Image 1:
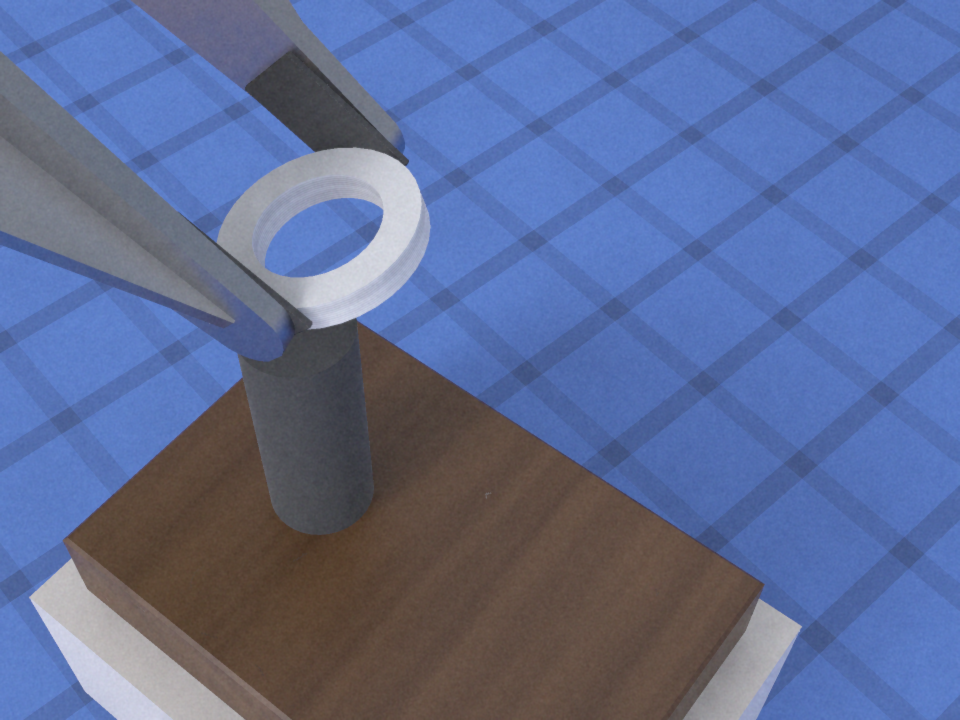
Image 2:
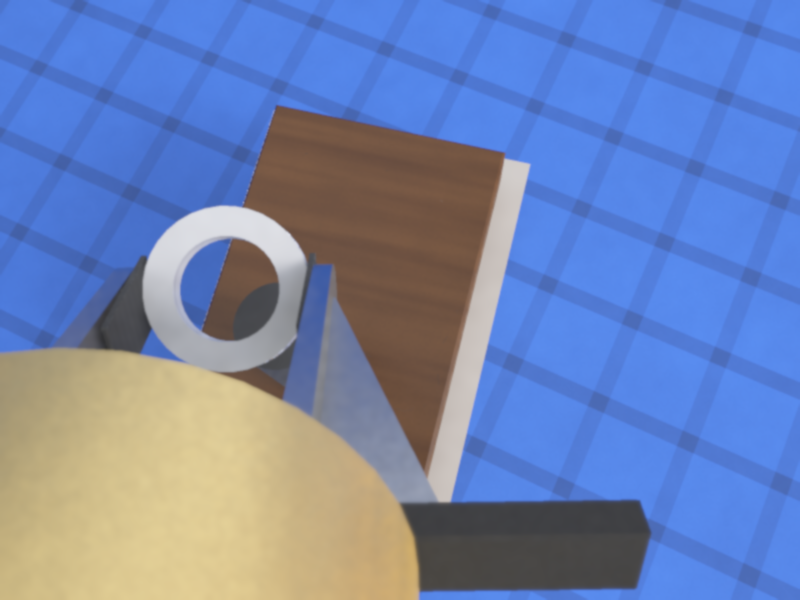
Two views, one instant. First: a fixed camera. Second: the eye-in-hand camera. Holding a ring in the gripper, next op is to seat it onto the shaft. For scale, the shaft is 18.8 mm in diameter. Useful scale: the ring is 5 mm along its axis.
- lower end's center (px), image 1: [328, 247]
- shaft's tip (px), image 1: [295, 327]
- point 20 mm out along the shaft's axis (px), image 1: [280, 239]
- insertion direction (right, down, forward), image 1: [-0.01, 0.60, 0.80]
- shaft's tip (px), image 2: [277, 325]
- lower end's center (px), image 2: [231, 289]
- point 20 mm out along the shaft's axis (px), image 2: [253, 300]
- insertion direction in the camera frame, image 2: [0.06, 0.25, 0.97]
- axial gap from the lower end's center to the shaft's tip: 13.9 mm
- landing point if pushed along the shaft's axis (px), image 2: [249, 307]
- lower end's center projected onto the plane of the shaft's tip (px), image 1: [336, 307]

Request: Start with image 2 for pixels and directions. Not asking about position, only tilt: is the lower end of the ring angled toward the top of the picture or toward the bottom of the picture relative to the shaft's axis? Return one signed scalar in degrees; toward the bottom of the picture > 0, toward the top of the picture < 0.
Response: -14

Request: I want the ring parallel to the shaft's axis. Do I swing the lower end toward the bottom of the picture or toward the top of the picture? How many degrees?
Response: 14° down

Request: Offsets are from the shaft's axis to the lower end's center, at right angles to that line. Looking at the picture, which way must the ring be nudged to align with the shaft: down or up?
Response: Down

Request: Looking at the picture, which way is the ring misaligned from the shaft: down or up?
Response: Up

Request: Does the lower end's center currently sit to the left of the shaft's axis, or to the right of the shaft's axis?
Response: left

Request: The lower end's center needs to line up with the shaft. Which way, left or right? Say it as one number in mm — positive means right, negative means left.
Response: 6.0

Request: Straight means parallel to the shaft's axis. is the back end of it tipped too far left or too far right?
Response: right

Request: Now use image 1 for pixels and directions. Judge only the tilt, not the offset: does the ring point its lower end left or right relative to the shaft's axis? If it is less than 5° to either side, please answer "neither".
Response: right

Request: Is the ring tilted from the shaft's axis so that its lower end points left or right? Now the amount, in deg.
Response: 14° right
